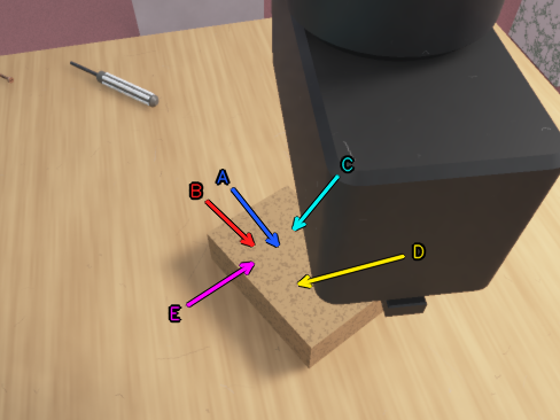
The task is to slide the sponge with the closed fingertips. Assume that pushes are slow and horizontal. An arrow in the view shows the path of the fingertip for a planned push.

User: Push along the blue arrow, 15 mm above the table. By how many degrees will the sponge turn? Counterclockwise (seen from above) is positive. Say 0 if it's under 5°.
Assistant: 0
